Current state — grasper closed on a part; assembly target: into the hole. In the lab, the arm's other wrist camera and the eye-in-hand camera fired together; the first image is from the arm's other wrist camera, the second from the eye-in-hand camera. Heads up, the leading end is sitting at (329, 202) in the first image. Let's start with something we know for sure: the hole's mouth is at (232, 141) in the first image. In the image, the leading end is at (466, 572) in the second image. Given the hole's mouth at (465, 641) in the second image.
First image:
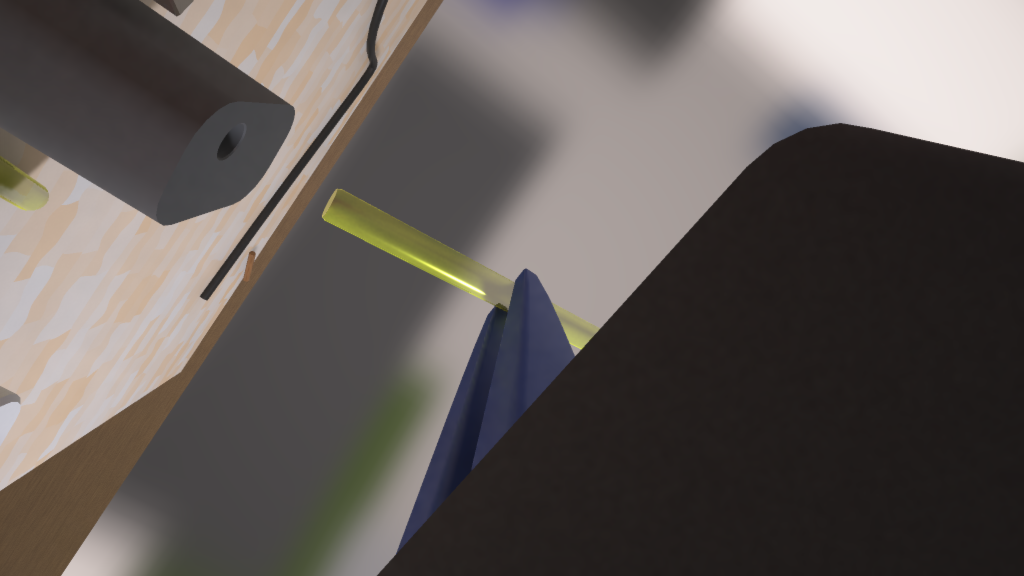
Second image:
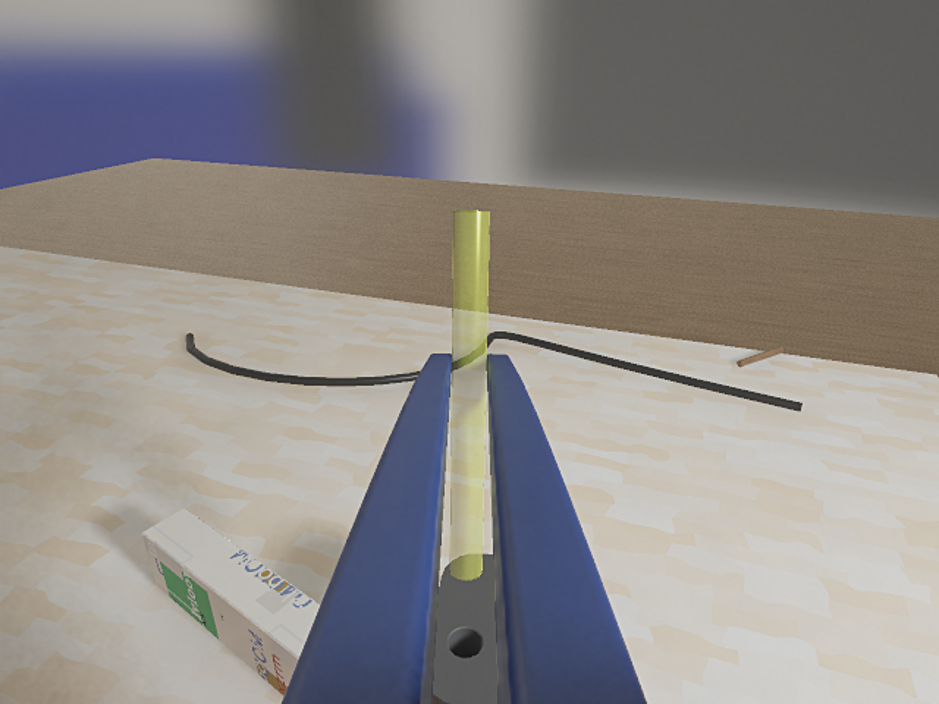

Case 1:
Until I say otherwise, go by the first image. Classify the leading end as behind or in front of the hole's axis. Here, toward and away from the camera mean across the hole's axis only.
Behind
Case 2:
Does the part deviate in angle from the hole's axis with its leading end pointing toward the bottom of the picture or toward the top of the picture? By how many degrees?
6° down
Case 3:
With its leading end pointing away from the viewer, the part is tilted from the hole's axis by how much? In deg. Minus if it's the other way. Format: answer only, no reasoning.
-15
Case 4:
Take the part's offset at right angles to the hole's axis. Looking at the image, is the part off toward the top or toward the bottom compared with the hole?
It's off toward the top of the image.
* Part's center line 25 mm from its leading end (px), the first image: (418, 249)
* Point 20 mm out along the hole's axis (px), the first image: (309, 192)
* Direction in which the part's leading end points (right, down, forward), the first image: [-0.78, -0.42, -0.46]
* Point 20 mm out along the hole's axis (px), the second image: (465, 590)
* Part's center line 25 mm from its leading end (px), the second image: (467, 483)
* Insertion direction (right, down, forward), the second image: [-0.01, 0.90, 0.44]
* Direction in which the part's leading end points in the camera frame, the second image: [-0.02, 0.98, 0.18]
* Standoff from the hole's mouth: 25 mm
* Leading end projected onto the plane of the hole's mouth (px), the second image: (465, 637)
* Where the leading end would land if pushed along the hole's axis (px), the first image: (235, 141)
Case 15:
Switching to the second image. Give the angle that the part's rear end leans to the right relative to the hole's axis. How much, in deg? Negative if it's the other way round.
0
